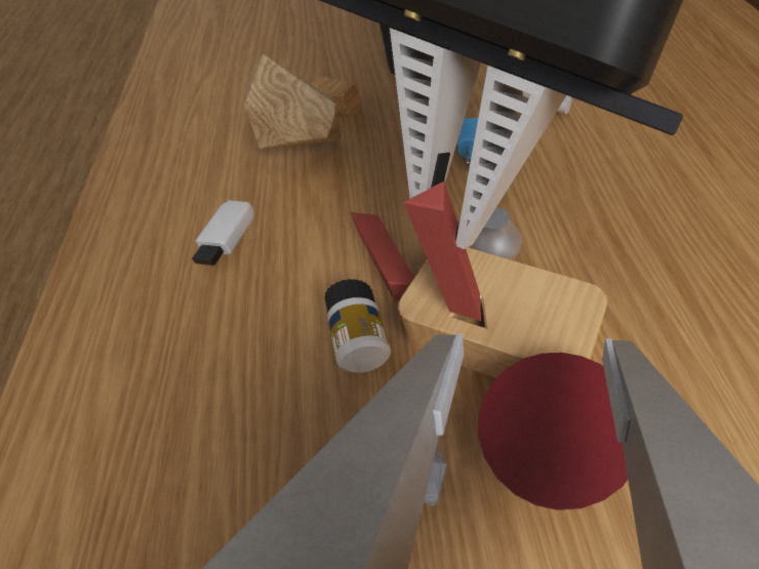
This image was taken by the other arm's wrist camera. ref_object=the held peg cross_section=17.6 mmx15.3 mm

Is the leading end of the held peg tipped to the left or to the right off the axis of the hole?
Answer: right
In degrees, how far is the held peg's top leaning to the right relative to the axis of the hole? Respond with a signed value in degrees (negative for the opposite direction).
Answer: -8
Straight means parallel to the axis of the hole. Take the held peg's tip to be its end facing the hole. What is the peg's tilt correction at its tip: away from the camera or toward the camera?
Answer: The tip needs 4° away from the camera.
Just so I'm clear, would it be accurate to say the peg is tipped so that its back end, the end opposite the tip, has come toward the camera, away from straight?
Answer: No
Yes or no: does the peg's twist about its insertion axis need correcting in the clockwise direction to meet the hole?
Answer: No
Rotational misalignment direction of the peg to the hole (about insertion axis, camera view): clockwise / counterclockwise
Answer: clockwise
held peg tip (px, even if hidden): (470, 309)
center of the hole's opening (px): (472, 313)
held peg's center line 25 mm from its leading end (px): (457, 273)
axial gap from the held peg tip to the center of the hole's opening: 2.5 mm
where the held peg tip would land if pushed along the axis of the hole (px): (470, 312)
